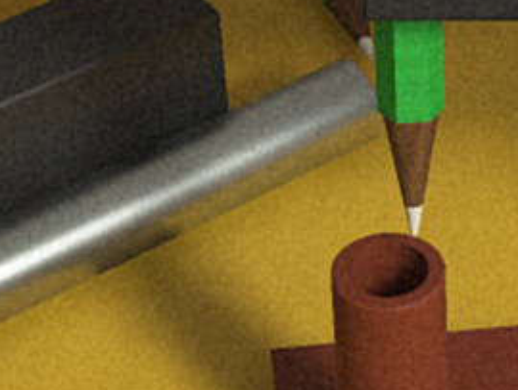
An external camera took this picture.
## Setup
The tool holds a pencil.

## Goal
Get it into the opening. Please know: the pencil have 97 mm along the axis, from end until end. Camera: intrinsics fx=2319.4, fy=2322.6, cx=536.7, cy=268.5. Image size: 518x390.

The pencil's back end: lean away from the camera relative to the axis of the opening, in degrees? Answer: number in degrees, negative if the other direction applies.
14
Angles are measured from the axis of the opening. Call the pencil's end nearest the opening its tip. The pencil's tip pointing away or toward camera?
toward
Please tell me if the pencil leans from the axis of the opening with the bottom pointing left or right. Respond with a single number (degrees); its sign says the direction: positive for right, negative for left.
0
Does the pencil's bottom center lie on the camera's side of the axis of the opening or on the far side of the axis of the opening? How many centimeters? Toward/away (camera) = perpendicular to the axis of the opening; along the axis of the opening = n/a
0.2 cm to the far side
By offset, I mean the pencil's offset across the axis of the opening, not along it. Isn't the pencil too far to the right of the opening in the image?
Yes
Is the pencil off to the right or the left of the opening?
It's off to the right.
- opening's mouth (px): [388, 269]
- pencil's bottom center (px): [414, 233]
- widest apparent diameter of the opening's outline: 82 px
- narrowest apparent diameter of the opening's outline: 56 px
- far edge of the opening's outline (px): [387, 241]
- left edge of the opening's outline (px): [347, 270]
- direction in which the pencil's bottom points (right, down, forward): [0.00, 0.87, 0.49]
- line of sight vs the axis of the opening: 47°
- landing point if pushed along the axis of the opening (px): [414, 257]
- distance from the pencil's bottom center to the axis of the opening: 0.4 cm
